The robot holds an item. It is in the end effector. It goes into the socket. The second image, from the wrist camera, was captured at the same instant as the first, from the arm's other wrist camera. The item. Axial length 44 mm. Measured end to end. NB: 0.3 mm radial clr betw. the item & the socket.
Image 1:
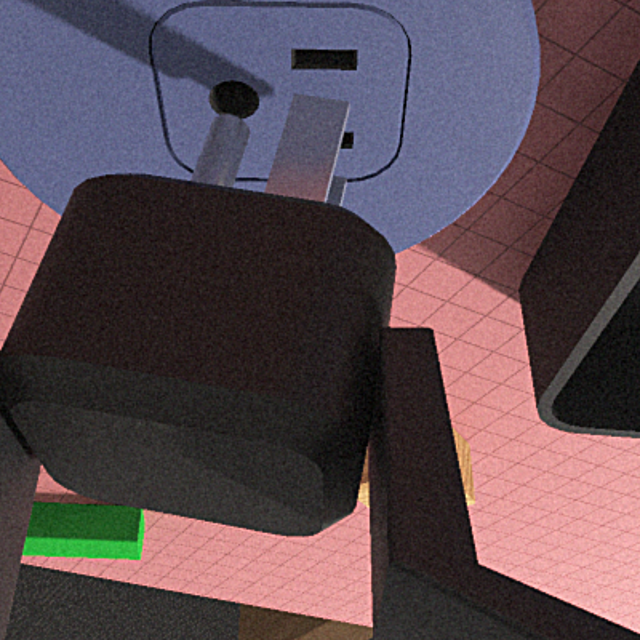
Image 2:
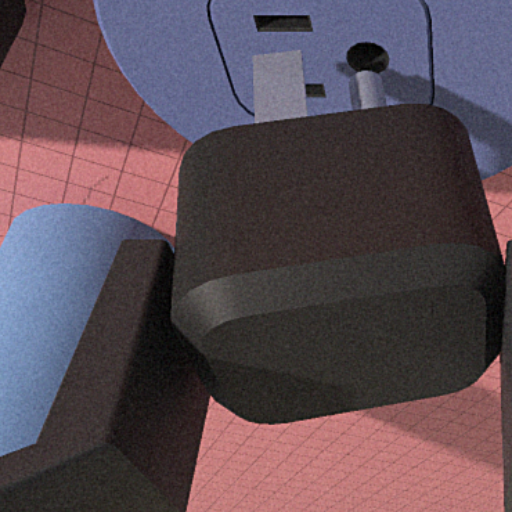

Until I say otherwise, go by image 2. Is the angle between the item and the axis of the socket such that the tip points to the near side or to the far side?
far side

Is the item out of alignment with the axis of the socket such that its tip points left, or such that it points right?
left

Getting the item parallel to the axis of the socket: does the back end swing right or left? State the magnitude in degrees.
left, 9.7°

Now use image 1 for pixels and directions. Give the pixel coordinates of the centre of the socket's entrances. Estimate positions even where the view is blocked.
(282, 101)

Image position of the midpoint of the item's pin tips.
(279, 133)

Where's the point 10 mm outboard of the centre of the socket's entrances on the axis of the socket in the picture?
(279, 158)

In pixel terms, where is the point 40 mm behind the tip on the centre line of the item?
(187, 435)

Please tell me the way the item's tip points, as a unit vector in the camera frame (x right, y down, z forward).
[0.19, -0.82, 0.54]

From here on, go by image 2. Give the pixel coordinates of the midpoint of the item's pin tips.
(323, 87)

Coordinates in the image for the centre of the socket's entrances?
(327, 58)

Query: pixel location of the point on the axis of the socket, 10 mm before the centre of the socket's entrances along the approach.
(319, 108)

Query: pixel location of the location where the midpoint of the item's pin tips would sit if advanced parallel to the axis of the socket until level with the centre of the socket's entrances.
(327, 59)

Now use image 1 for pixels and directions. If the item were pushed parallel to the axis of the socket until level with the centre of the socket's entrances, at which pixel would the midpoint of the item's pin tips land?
(281, 100)
